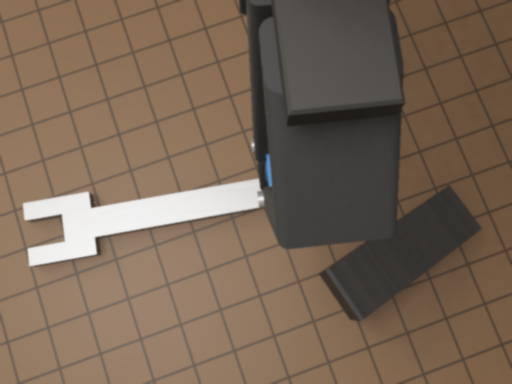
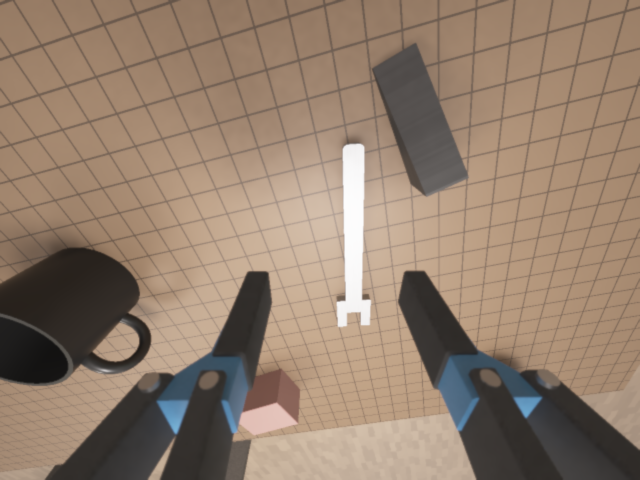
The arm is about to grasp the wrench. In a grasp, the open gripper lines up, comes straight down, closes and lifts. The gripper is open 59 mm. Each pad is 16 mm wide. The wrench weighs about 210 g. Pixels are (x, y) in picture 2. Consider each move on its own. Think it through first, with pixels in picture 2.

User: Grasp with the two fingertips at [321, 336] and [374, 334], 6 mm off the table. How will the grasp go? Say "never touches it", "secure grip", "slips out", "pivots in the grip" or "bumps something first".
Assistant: Way in: clear.
Between the pads: nothing. They close 9 mm to the side of it.
Answer: never touches it

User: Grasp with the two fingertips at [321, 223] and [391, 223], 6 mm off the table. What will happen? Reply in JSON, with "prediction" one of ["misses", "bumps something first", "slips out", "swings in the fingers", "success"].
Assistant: Way in: clear.
The fingers overlap it by 3 mm from their tips.
Width at the pads: 15 mm
Once gripped, the pads press on it head-on.
Weight: about 210 g
Center of mass: [353, 258], 36 mm horizontally from the middle of where it's gripped
The pads can hold that.
Answer: {"prediction": "success"}
